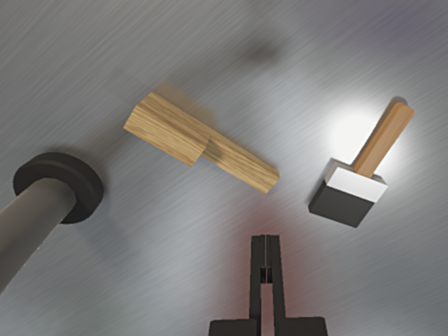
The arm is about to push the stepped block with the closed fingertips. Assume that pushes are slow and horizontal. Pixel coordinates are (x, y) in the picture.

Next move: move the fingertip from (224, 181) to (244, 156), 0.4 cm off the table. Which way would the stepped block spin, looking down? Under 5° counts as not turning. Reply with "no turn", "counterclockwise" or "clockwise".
counterclockwise
